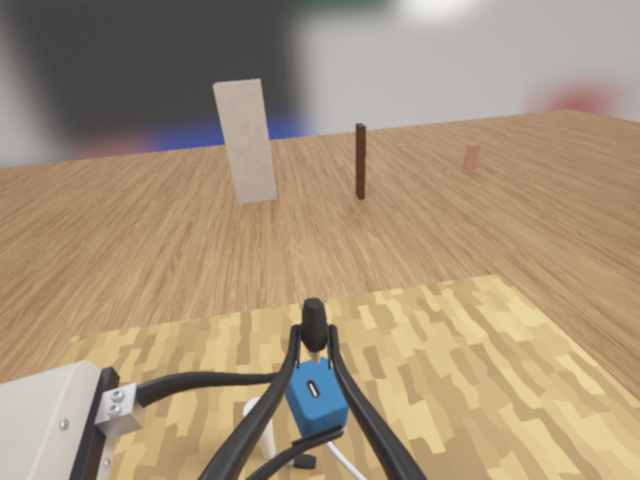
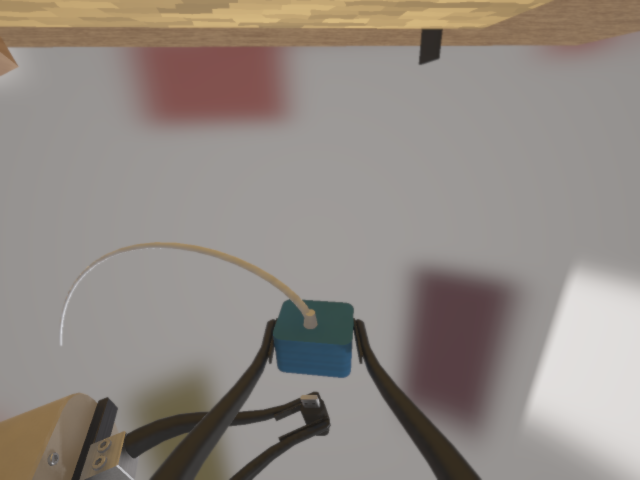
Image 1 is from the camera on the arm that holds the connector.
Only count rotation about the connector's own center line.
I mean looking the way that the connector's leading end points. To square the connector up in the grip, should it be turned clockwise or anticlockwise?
clockwise
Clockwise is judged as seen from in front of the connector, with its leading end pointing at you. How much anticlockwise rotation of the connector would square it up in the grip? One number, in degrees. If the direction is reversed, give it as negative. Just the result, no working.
26
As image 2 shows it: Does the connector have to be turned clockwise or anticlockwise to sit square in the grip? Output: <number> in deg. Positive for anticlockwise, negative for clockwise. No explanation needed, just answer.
26
